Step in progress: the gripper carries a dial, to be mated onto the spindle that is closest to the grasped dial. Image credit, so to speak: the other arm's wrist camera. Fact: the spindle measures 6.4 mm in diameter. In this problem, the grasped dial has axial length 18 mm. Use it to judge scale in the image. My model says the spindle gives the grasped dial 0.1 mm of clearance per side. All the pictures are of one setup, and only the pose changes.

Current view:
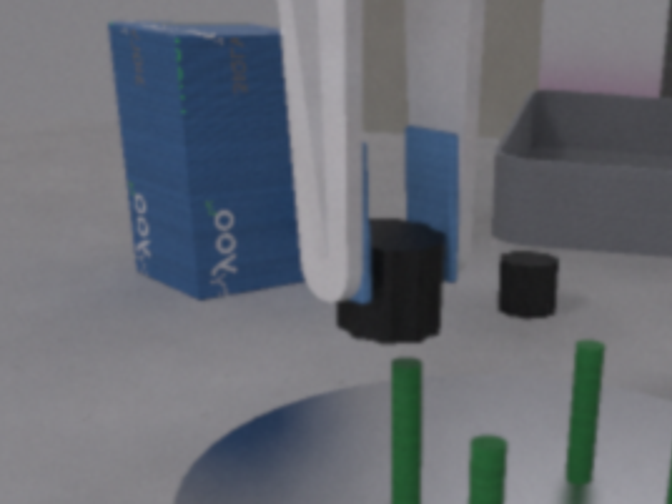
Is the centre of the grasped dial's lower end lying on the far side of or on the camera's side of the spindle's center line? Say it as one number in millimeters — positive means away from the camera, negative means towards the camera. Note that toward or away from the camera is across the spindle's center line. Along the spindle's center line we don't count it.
-2.8
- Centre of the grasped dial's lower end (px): (389, 324)
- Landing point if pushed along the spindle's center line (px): (389, 366)

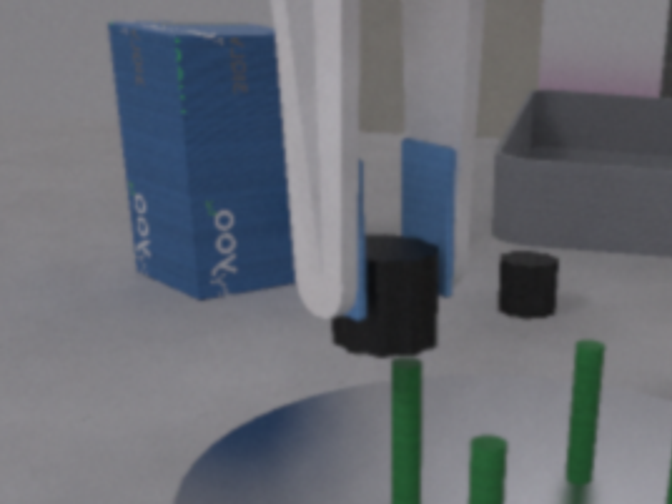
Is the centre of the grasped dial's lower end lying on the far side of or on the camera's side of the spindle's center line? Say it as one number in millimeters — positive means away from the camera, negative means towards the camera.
-6.6
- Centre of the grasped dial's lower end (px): (385, 340)
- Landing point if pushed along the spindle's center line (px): (385, 373)
